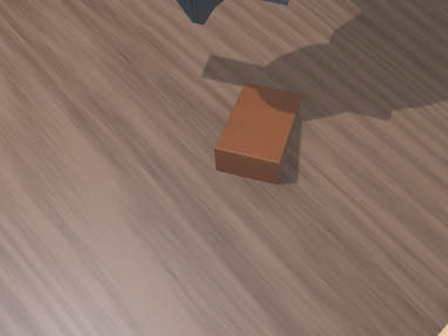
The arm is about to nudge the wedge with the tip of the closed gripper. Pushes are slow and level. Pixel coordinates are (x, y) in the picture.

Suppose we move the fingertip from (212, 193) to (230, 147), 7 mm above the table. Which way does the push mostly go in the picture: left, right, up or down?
up

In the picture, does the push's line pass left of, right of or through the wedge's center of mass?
Left of it

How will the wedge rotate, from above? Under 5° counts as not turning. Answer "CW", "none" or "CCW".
CW
